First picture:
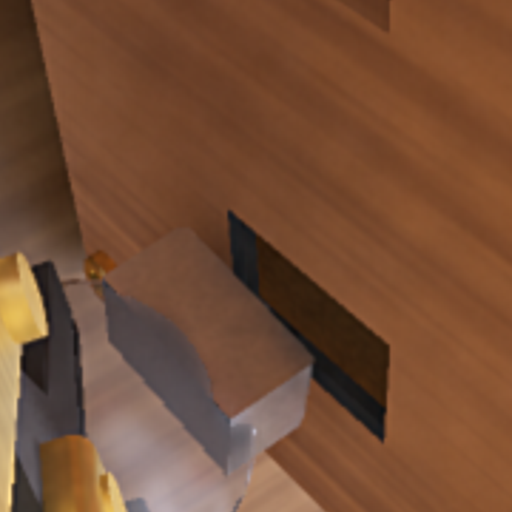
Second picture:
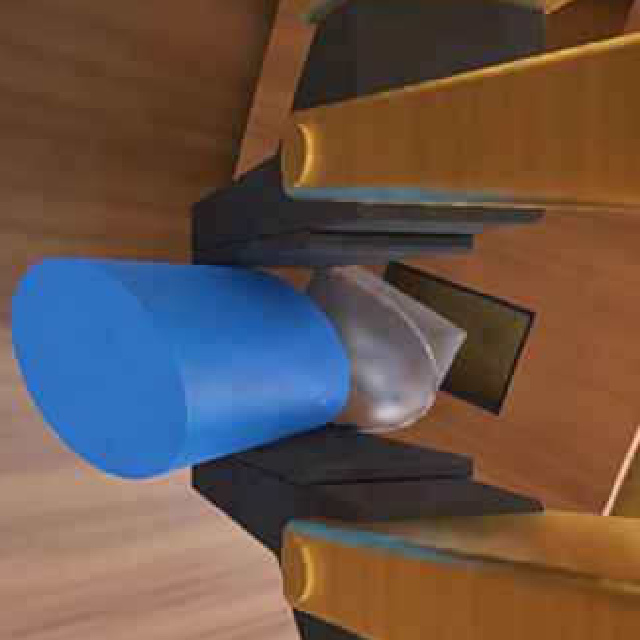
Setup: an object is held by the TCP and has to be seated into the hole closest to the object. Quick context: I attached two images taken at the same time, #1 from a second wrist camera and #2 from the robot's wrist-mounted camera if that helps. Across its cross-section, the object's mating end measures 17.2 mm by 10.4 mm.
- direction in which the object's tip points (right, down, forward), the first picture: [0.82, -0.55, 0.16]

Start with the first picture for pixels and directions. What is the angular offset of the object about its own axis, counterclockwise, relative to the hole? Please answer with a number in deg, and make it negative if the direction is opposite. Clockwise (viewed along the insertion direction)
-10

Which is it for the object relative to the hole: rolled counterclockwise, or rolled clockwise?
clockwise
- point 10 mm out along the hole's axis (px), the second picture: (396, 337)
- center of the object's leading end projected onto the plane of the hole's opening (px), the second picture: (404, 331)
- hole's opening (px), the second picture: (440, 333)

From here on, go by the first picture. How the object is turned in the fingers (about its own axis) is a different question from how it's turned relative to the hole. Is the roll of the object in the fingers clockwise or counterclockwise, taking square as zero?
clockwise
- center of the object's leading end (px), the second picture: (393, 332)

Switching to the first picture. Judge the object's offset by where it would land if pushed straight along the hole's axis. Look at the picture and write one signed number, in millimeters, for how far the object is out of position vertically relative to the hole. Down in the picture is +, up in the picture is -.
-3 mm

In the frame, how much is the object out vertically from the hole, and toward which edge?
3 mm, toward the top edge
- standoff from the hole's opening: 3 mm
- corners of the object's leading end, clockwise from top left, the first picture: (188, 227), (314, 357), (304, 415), (188, 291)
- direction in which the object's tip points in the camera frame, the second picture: [0.75, -0.04, 0.66]
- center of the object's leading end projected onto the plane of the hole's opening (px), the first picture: (271, 306)
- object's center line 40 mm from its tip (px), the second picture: (168, 356)

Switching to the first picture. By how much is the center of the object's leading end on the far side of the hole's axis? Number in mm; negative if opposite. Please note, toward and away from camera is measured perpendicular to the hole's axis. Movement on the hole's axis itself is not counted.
4

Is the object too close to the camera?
No.
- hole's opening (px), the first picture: (305, 325)
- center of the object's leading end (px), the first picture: (247, 322)
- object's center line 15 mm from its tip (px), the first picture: (106, 416)

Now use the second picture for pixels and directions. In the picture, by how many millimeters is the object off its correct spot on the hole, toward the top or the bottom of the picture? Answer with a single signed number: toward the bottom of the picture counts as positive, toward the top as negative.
-1 mm

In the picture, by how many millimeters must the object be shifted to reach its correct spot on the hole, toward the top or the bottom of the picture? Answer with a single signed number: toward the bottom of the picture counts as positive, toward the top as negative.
+1 mm

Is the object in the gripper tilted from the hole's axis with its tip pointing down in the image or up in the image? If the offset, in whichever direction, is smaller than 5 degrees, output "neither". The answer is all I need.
neither
